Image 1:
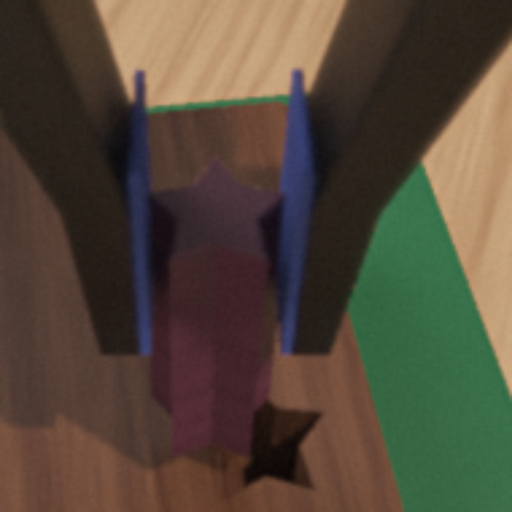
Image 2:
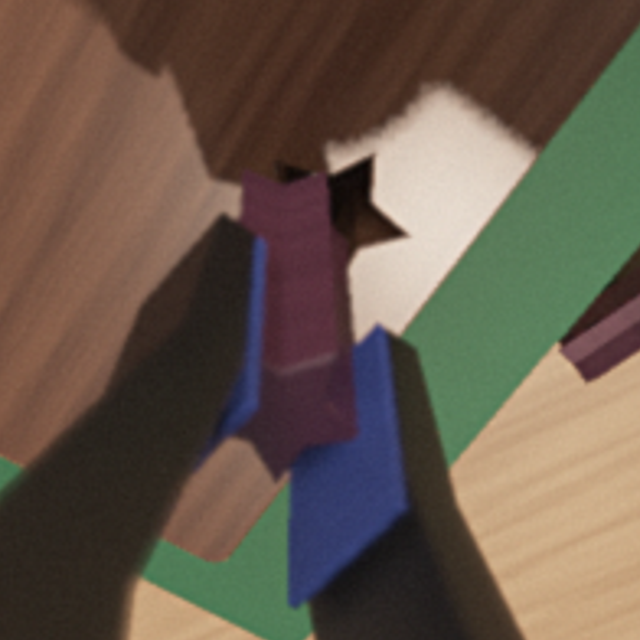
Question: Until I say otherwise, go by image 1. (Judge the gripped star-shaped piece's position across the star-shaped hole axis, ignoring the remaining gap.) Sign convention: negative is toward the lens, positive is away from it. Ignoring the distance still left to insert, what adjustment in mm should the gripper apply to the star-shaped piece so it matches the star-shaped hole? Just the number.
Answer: 1.2

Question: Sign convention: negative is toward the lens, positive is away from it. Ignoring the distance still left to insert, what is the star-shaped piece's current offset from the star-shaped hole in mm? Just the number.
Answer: -1.2

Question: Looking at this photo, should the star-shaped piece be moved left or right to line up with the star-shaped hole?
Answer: It should be moved right.

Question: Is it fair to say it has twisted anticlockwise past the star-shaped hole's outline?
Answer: No

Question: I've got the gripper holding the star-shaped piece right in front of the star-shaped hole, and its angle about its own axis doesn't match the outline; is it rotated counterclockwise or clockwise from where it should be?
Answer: It's rotated 7° clockwise from where it should be.

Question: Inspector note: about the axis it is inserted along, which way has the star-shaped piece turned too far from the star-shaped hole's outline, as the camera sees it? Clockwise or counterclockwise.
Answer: clockwise
